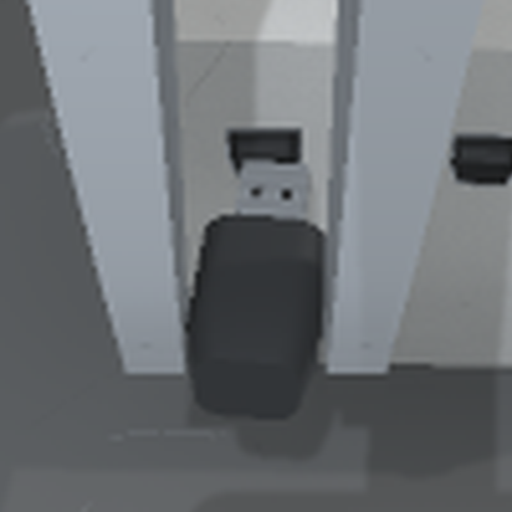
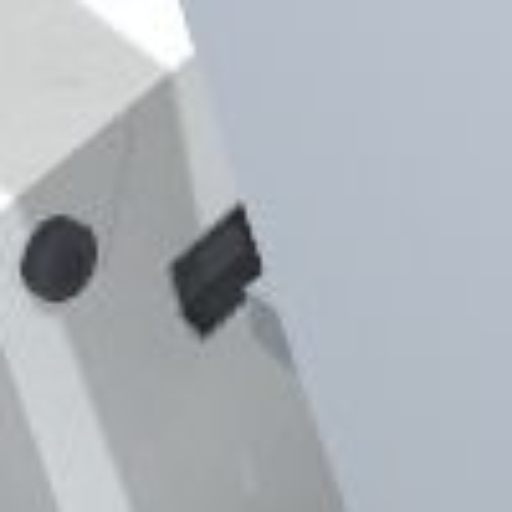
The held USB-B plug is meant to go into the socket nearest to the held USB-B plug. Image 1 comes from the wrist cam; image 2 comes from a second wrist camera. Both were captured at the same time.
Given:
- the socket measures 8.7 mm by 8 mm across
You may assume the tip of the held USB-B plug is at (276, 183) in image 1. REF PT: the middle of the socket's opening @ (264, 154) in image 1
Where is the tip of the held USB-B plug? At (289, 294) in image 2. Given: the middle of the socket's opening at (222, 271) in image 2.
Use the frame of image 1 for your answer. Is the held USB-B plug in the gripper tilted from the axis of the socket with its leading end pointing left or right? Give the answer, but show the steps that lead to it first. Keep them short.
Leading end at (276, 183)
30 mm back along its center line: (249, 370)
If it were straight, that would be at (273, 371)
The difference has a component of 24.1 px left
At about 9.35 px/mm, that's 24.1 / 9.35 = 2.6 mm
Its tail end leans asin(2.6 / 30) = 5° that way, so its leading end points right
Final answer: Right

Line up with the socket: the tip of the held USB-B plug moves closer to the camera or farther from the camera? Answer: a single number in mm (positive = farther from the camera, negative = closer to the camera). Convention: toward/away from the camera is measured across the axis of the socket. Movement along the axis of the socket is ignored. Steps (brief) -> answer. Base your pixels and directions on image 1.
Image 1: leading end at (276, 183), socket at (264, 154)
Image 2: leading end at (289, 294), socket at (222, 271)
Let g be the gap along the axis, d the offset away from image 1's camera, and s the offset to the right in image 1
s ≈ 1.6 mm
In image 1 it looks 3.6 mm out along the axis: 0.65 g + 0.76 d - 0.01 s = 3.6
In image 2 it looks -0.8 mm across the axis (down is positive): 0.58 d - 0.81 s = -0.8
Solving: g = 4.6 mm, d = 0.9 mm
Final answer: -0.9
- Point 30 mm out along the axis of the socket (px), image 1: (259, 333)
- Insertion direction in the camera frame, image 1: [0.02, -0.85, 0.53]
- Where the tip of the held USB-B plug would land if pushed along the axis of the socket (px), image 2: (238, 266)
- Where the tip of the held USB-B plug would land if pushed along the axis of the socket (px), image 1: (276, 159)

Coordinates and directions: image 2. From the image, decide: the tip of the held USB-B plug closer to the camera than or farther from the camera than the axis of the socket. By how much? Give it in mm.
Farther, 1.6 mm

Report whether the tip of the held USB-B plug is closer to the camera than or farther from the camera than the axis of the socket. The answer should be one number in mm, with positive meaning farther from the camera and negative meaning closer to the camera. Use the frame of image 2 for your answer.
1.6
